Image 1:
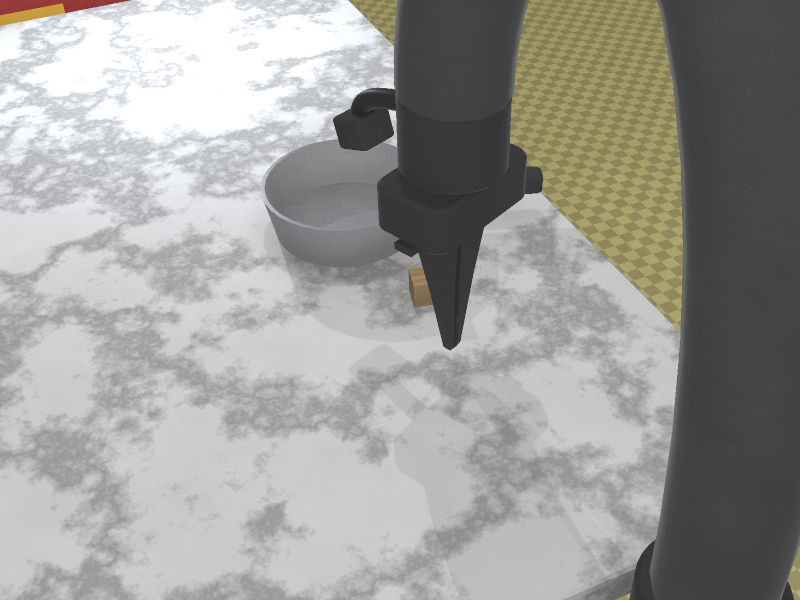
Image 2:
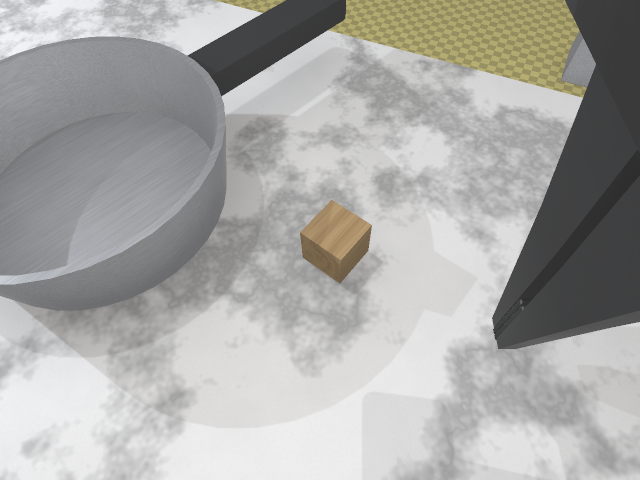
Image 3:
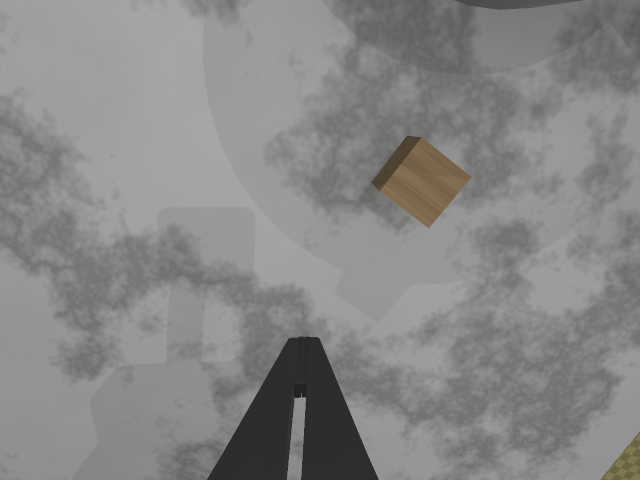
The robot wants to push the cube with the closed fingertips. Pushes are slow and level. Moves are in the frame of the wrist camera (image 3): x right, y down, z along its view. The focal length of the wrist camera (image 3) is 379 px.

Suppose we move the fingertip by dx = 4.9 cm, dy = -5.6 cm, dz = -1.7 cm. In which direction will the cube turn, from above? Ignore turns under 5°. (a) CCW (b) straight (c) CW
a

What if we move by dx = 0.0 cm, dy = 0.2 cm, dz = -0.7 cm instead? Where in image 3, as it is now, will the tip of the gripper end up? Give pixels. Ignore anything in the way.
(303, 352)
